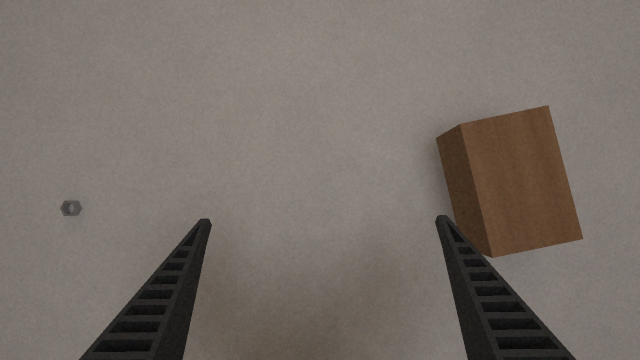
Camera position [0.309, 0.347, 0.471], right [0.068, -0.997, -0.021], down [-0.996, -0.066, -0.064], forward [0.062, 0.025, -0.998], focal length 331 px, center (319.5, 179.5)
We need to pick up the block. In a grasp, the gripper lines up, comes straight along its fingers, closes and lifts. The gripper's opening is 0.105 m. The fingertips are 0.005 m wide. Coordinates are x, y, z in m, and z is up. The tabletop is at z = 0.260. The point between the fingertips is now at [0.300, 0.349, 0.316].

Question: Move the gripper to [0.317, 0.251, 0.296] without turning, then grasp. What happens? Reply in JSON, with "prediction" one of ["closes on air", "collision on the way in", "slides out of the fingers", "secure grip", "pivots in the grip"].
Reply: {"prediction": "secure grip"}

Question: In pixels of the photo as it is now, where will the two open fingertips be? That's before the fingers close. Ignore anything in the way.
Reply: [411, 200] and [615, 197]

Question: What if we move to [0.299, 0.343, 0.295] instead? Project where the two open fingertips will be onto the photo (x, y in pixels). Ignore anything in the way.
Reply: [235, 223] and [434, 220]

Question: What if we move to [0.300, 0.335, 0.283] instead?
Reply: [256, 219] and [441, 217]

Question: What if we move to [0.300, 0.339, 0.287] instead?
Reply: [246, 220] and [435, 217]

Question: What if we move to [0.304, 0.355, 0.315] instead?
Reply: [199, 213] and [422, 210]
